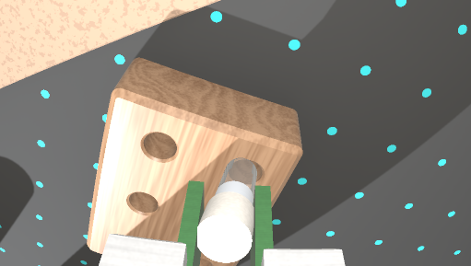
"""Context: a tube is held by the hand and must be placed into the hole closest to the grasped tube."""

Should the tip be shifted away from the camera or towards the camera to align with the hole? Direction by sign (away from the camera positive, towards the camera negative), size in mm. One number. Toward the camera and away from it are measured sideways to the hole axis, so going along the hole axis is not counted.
5.4

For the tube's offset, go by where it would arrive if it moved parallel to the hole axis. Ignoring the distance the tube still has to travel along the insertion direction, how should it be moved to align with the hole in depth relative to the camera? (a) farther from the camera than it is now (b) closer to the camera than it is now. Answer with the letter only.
a

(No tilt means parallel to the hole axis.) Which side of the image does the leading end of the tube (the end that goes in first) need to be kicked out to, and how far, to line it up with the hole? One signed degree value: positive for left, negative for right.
4°

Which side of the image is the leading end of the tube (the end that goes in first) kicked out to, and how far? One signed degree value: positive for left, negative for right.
-4°

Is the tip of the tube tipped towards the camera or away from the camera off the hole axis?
Away

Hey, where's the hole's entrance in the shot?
[245, 174]

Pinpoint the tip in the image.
[241, 171]

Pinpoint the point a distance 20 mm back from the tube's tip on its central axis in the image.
[233, 200]

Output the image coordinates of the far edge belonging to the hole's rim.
[244, 186]

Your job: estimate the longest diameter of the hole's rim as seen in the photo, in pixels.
34

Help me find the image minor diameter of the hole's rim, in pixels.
25

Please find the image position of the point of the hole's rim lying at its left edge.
[228, 173]

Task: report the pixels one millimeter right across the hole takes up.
3.4

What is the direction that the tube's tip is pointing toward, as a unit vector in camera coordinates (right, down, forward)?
[0.05, -0.02, 1.00]

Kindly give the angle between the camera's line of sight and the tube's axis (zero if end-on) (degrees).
21

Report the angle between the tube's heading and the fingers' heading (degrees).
23

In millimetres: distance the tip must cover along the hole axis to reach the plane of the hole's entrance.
5.0 mm

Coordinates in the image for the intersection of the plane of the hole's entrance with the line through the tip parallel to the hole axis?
[242, 160]
